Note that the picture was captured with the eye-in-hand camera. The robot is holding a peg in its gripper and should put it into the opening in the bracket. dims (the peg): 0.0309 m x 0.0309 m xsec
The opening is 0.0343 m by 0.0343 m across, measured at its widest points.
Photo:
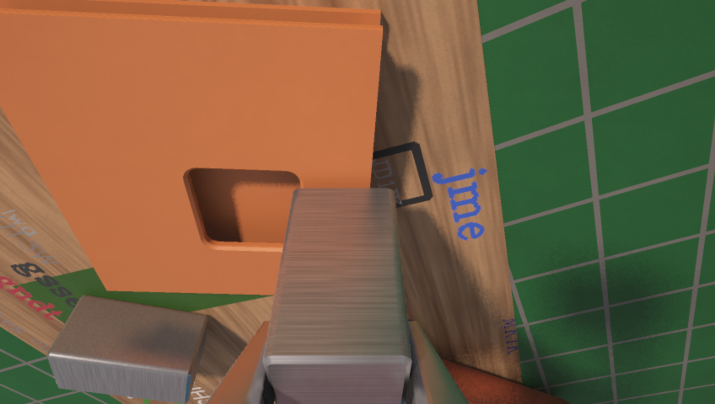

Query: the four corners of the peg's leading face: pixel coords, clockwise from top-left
(296,188), (390,188), (386,251), (304,251)

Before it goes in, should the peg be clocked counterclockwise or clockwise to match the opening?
clockwise

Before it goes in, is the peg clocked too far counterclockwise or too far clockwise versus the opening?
counterclockwise

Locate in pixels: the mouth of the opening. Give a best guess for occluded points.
(248,213)

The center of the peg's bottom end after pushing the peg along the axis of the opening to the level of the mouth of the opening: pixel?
(344,218)

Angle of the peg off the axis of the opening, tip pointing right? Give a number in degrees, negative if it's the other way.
0.0

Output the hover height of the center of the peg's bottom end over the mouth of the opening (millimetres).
1.8

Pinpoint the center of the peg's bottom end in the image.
(344,222)

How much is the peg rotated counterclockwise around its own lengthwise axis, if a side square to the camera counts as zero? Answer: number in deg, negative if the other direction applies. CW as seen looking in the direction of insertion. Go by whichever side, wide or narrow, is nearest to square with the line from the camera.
2.5

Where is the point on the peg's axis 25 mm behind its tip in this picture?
(342,284)
